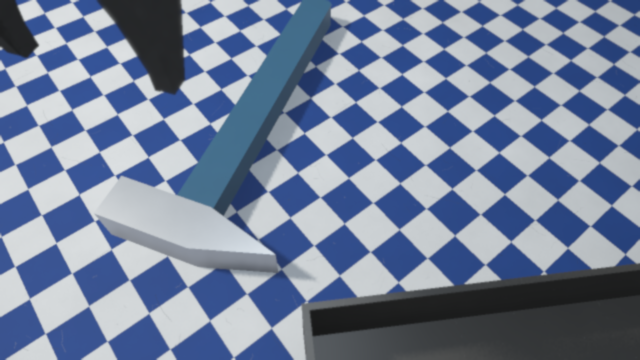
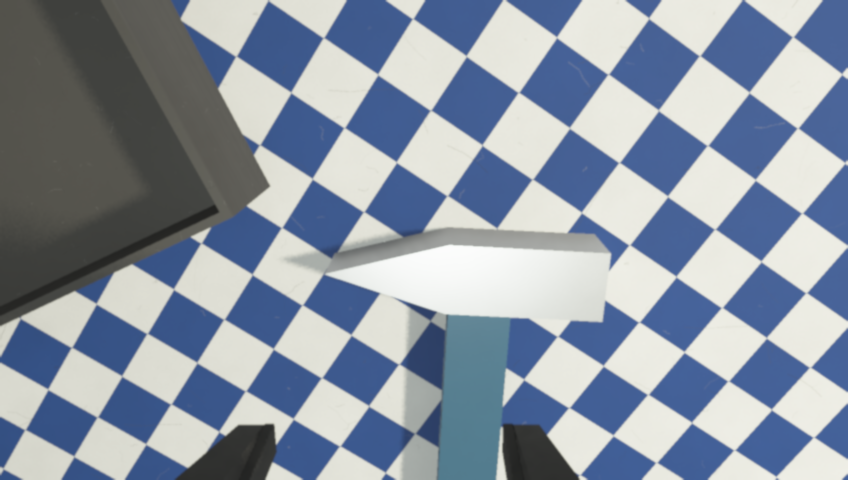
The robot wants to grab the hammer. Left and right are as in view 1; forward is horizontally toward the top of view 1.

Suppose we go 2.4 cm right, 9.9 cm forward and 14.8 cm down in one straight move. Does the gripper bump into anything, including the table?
No.
